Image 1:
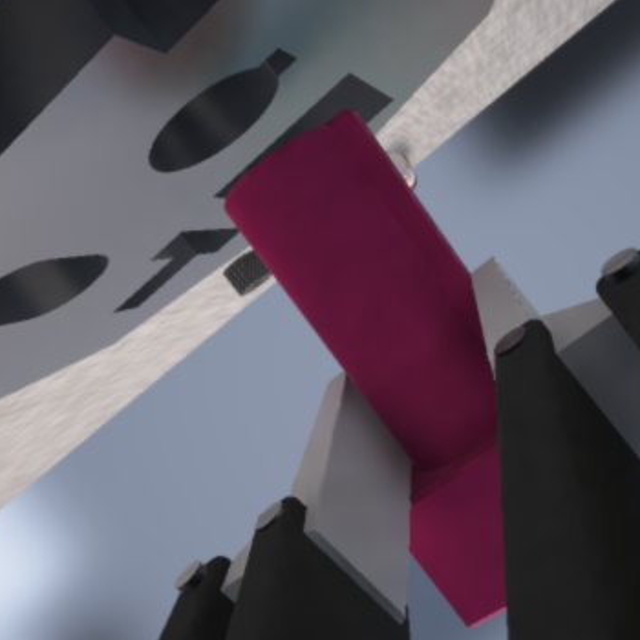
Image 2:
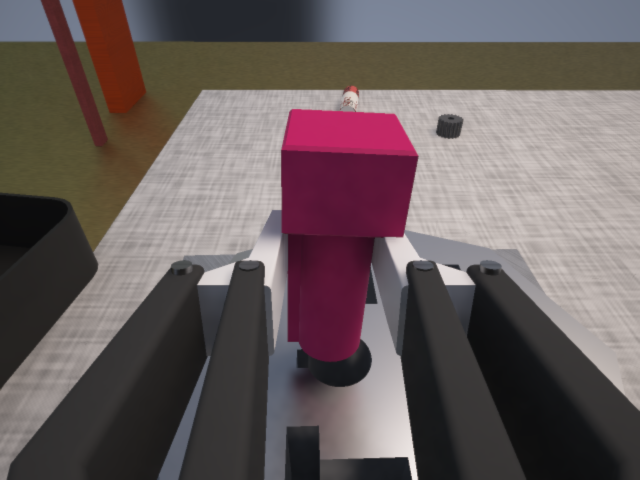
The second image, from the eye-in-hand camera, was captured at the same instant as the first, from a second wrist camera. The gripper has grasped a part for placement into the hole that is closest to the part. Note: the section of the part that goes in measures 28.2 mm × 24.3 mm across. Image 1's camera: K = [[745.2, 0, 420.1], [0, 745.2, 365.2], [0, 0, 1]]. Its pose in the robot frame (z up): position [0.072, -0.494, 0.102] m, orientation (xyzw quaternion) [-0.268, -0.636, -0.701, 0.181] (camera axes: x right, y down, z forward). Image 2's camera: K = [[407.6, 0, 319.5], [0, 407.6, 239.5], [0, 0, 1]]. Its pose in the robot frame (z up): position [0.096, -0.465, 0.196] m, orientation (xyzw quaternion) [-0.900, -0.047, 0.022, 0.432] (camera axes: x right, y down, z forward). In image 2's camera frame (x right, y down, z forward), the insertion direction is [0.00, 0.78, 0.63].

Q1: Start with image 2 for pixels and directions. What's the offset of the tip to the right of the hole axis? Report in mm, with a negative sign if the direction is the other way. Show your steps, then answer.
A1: Tip at (328, 339), hole at (338, 357)
Gap along the axis ≈ 12.4 mm
Pushed straight in, it lands at (328, 358)
Its miss has a component of 10.6 px left
Scale that way ≈ 2.43 px/mm
Offset = 10.6 / 2.43 = 4.4 mm
Answer: -4.4
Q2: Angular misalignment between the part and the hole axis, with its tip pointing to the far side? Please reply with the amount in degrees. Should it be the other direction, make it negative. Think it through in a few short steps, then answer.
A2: If it were straight, the part would be seen about 38° from end-on
It's seen about 43° from end-on
Its back end leans 43 - 38 = 5° to the far side, so its tip points to the near side
Answer: -5
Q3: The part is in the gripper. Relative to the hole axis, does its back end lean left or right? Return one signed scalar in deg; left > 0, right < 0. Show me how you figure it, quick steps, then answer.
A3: Tip at (328, 339)
50 mm back along its center line: (337, 231)
If it were straight, that would be at (330, 239)
The difference has a component of 6.6 px right
At about 3.12 px/mm, that's 6.6 / 3.12 = 2.1 mm
Its back end leans asin(2.1 / 50) = 2° that way, so its tip points left
Answer: -2
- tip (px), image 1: (277, 163)
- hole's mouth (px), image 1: (215, 122)
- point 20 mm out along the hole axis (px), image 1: (286, 215)
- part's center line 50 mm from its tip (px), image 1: (444, 393)
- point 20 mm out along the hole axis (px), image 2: (340, 326)
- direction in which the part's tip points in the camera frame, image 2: [-0.05, 0.84, 0.55]
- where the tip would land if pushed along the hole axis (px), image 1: (233, 105)
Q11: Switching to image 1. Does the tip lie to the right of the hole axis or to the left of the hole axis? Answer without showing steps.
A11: right
